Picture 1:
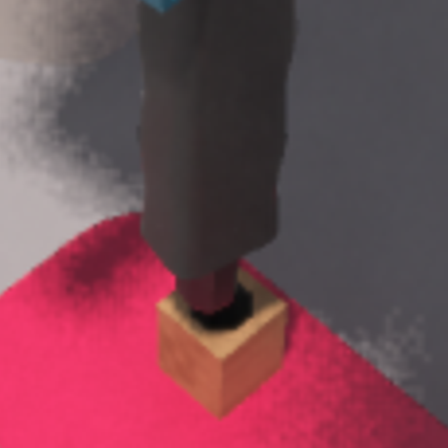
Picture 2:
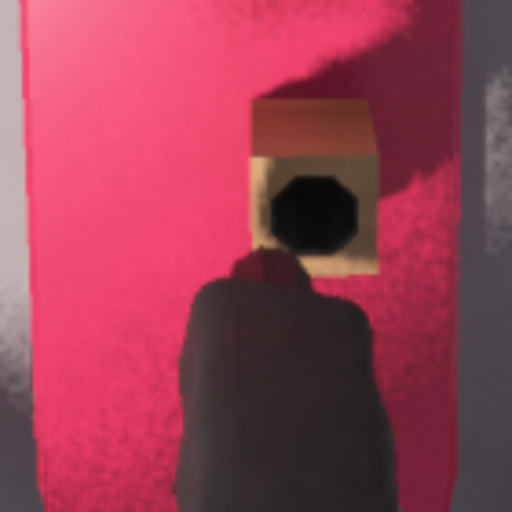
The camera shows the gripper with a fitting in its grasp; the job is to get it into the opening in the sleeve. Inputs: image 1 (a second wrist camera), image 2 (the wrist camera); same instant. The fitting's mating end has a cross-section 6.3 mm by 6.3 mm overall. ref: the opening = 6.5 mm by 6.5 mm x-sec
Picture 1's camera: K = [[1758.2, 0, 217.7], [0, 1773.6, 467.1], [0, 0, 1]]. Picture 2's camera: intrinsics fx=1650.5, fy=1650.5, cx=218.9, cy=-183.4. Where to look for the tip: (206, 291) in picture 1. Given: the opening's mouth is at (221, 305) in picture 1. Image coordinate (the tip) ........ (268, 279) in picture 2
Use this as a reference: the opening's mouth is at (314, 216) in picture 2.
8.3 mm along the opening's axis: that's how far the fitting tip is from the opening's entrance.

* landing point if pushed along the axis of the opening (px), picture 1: (206, 333)
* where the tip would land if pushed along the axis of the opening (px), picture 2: (267, 233)
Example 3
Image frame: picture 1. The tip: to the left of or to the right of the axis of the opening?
left
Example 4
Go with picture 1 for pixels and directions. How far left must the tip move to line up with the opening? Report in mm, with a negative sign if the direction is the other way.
-2
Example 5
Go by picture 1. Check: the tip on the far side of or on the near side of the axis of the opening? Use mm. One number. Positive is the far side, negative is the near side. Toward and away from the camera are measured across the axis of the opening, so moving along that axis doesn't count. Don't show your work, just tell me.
-4
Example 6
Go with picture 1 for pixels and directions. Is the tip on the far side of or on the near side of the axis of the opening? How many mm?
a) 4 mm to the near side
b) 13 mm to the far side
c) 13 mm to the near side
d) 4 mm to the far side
a
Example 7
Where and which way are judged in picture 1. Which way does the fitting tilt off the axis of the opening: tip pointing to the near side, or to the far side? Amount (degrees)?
near side, 1°
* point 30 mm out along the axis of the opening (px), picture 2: (333, 412)
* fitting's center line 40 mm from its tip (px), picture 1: (217, 23)
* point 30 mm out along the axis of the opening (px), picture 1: (225, 132)
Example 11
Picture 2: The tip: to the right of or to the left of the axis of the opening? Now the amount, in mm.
left, 4 mm
